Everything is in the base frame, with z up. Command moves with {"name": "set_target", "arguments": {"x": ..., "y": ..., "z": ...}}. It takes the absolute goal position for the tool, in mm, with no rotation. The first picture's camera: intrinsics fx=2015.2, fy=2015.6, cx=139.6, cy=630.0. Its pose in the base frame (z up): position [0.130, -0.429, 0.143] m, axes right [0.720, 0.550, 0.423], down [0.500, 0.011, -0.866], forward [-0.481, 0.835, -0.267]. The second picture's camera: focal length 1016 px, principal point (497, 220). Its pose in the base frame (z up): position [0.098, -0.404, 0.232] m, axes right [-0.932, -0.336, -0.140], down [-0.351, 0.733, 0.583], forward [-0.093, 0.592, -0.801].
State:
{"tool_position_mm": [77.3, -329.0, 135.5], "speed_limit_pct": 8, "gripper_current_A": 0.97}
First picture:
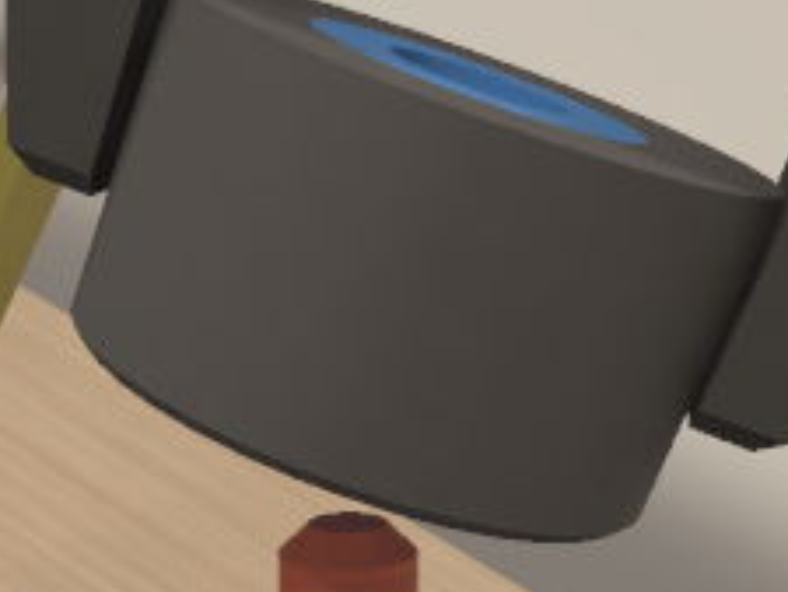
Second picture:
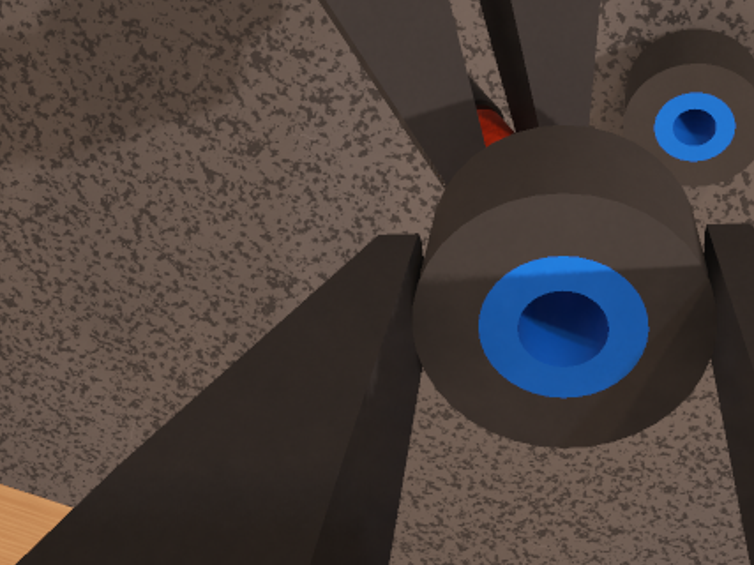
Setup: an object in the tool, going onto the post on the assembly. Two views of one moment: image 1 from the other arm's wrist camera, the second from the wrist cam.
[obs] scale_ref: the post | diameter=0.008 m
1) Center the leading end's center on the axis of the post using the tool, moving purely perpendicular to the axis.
{"name": "set_target", "arguments": {"x": 78.0, "y": -330.7, "z": 135.2}}
